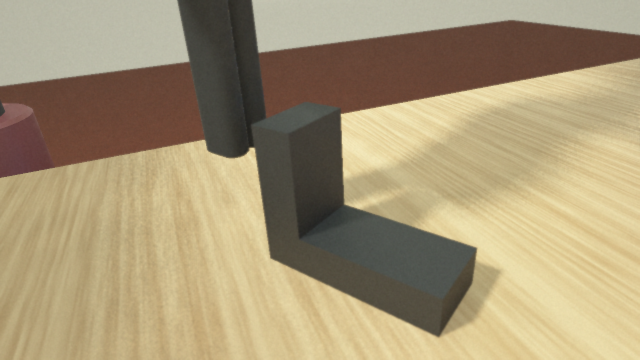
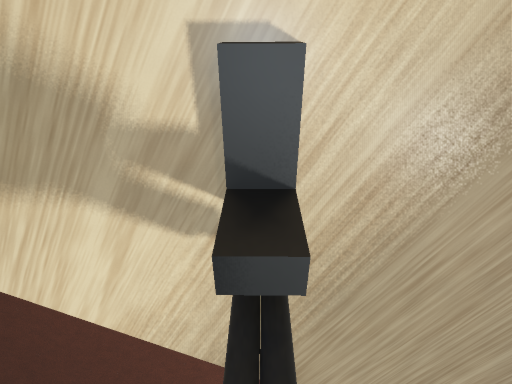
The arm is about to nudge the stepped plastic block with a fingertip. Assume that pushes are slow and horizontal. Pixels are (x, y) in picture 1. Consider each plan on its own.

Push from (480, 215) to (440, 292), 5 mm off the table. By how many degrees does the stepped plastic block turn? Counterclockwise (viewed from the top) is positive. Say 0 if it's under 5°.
-30

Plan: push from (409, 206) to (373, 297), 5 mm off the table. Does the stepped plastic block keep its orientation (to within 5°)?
No

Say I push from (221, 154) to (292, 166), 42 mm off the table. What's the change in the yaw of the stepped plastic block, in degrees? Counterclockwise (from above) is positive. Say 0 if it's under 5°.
0

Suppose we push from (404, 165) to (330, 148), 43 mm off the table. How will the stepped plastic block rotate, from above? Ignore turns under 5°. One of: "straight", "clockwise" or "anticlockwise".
anticlockwise

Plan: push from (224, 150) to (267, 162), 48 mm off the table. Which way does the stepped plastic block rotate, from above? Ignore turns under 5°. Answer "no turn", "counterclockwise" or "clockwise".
counterclockwise

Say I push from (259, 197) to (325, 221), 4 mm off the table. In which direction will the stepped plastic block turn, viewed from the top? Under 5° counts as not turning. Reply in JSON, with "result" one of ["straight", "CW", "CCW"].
{"result": "CW"}

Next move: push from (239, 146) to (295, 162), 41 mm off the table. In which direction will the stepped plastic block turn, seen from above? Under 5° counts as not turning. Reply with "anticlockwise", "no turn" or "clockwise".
no turn

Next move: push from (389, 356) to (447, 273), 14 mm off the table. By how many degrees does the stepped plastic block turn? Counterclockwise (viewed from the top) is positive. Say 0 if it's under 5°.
28

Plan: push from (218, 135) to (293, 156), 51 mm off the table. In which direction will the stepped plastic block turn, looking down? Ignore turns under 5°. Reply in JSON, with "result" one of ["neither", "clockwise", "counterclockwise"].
{"result": "counterclockwise"}

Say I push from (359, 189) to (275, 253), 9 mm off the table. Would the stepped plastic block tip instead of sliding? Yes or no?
No

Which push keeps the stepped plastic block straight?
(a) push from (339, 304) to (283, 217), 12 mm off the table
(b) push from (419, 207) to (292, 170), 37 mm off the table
(b)

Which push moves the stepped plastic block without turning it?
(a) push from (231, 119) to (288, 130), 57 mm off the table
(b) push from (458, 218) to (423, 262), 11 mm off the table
(a)
